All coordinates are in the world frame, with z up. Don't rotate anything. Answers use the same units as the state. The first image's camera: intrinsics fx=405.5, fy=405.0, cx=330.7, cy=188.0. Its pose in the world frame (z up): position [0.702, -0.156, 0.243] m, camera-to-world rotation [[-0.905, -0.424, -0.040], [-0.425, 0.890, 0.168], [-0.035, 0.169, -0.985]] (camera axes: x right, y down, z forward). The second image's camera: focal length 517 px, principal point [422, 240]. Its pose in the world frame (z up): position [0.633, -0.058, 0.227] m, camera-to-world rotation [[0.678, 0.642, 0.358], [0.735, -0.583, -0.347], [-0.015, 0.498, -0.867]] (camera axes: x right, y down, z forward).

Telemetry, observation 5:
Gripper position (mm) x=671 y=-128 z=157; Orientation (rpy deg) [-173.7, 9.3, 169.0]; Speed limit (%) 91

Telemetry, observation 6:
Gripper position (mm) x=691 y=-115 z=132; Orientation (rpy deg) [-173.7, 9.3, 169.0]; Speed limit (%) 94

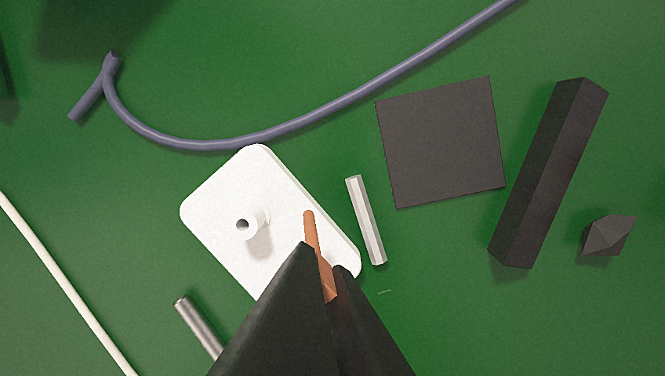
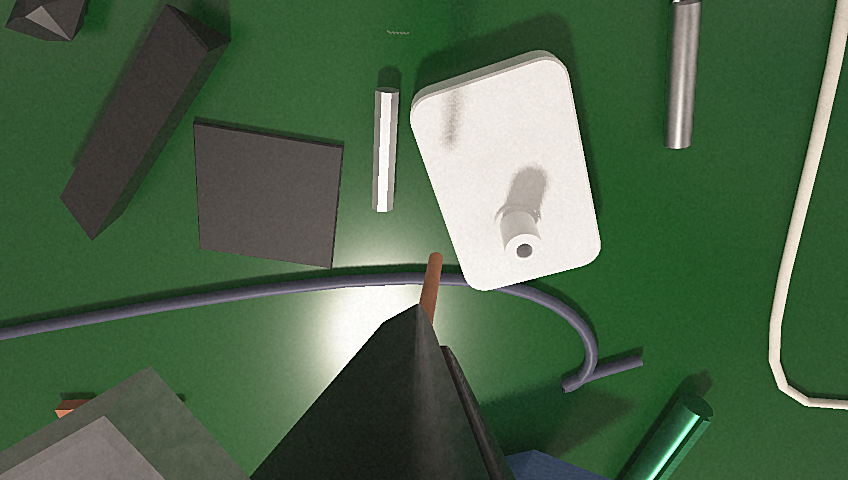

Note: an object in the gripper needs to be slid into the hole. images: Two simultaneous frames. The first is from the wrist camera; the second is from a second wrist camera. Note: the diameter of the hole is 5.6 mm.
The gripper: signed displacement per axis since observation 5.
x=20 y=13 z=-25
